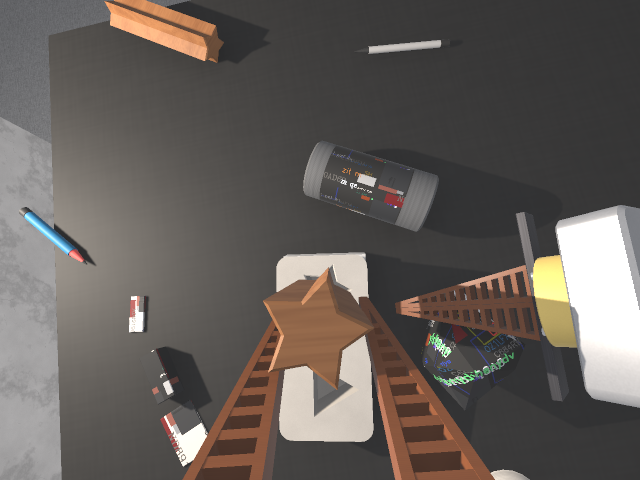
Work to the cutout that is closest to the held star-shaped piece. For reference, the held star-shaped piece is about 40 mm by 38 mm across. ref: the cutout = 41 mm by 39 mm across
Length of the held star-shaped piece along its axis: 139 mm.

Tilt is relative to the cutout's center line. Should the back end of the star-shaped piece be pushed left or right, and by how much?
Left, 3°

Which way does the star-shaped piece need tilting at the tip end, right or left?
Right

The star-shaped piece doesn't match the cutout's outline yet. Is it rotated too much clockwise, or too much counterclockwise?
It's rotated too much counterclockwise.

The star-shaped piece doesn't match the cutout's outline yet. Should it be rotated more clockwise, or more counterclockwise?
It should be rotated more clockwise.

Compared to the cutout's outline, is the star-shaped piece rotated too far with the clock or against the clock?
against
